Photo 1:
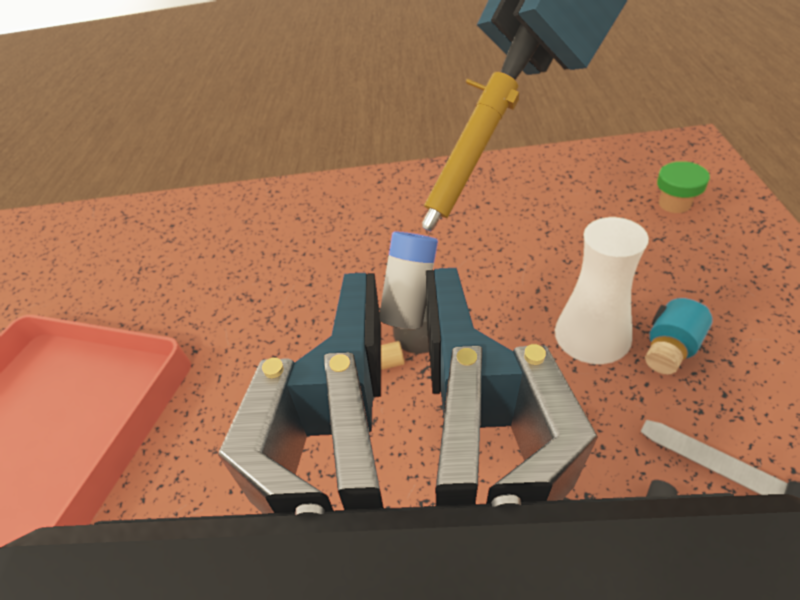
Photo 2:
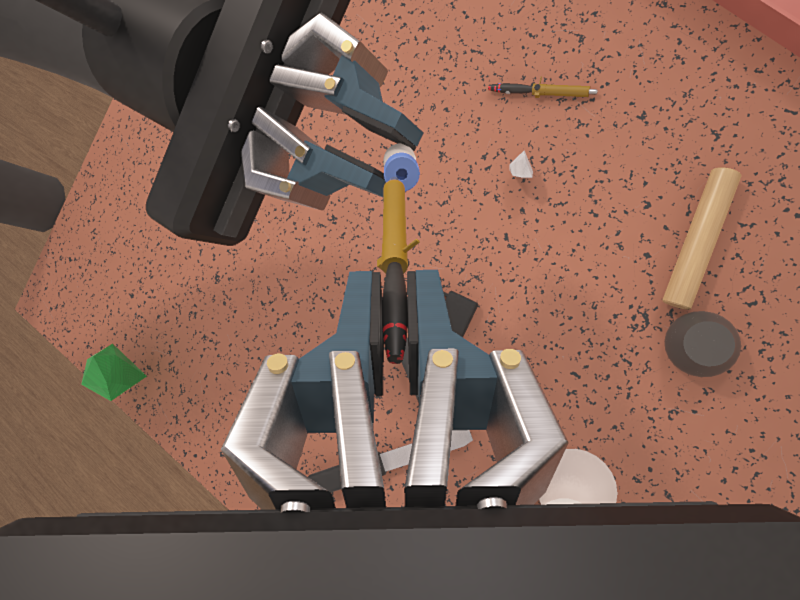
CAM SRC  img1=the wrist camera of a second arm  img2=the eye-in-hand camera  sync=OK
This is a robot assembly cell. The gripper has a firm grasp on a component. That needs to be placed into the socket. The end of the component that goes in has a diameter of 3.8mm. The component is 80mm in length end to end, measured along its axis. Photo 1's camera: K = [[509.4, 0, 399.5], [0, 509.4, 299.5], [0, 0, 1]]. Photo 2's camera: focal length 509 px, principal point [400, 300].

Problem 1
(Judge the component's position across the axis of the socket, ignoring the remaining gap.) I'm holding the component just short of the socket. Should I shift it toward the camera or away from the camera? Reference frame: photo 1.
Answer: I should shift it away from the camera.

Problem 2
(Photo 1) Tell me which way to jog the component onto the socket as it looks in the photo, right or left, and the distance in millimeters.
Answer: Left, 2.7 millimeters

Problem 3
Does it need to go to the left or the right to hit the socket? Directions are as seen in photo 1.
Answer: left

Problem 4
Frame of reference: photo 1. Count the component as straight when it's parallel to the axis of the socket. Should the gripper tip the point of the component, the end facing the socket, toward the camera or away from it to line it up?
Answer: Away from it

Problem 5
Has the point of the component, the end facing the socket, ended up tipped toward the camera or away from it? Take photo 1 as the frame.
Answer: Toward the camera

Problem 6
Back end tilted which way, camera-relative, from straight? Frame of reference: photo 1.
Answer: Away from the camera.

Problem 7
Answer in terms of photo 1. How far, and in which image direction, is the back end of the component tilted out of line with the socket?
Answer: 18° to the right
